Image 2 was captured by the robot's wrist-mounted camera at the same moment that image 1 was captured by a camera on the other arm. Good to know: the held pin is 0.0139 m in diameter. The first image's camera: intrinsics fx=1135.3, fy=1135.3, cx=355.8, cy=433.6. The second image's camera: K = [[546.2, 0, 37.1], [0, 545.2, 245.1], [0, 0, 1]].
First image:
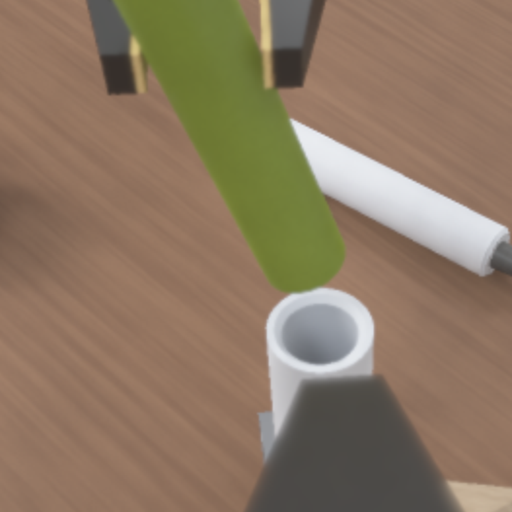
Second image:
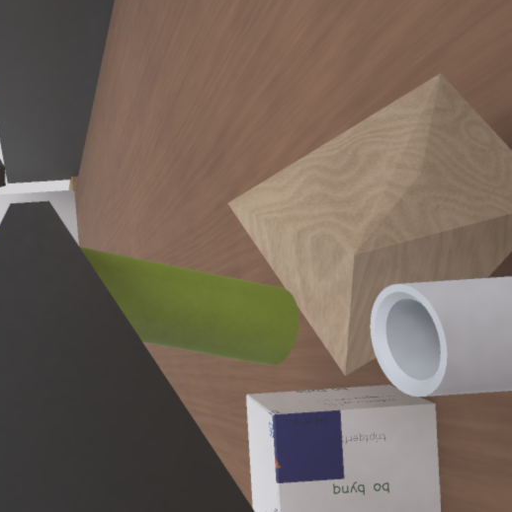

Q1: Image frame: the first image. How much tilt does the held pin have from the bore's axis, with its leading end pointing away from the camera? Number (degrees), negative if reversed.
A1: 2

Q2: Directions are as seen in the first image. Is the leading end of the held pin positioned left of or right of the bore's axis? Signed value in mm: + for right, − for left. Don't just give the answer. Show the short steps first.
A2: Leading end at (304, 259), bore at (320, 329)
Gap along the axis ≈ 22.0 mm
Pushed straight in, it lands at (307, 342)
Its miss has a component of 12.8 px left
Scale that way ≈ 5.58 px/mm
Offset = 12.8 / 5.58 = 2.3 mm
=> -2.3

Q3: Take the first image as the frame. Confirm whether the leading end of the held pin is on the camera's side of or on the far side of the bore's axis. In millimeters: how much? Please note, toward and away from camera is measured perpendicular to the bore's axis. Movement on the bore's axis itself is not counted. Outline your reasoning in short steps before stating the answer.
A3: The first image: leading end at (304, 259), bore at (320, 329)
The second image: leading end at (274, 326), bore at (404, 339)
Let g be the gap along the axis, d the offset away from the first image's camera, and s the offset to the right in the first image
s ≈ -2.3 mm
In the first image it looks 11.4 mm out along the axis: 0.62 g + 0.78 d + 0.01 s = 11.4
In the second image it looks 18.8 mm out along the axis: 0.84 g - 0.4 d + 0.38 s = 18.8
Solving: g = 22.0 mm, d = -2.9 mm
=> Camera's side, 2.9 mm

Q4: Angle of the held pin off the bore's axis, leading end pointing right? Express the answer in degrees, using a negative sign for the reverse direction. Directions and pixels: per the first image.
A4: 16

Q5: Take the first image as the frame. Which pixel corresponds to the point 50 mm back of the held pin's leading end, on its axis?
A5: (183, 14)

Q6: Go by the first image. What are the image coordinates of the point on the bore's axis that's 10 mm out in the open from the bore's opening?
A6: (319, 292)

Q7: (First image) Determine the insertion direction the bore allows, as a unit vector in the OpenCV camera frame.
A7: [-0.01, 0.55, 0.84]

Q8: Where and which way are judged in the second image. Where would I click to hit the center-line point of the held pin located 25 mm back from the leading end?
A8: (139, 300)

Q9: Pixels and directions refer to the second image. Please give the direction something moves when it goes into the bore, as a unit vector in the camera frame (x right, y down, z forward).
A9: [1.00, -0.06, 0.01]

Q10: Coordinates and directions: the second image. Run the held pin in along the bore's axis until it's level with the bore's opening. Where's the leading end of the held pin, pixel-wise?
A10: (398, 318)
